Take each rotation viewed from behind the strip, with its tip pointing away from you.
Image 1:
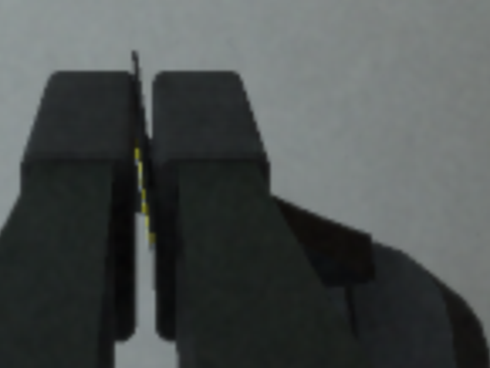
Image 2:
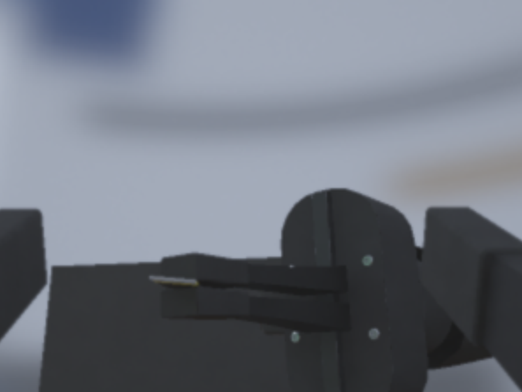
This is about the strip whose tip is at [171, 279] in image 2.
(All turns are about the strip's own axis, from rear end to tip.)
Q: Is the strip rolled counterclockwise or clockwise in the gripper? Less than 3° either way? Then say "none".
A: counterclockwise
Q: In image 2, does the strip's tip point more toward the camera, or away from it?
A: toward
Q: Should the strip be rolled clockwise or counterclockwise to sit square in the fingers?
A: clockwise
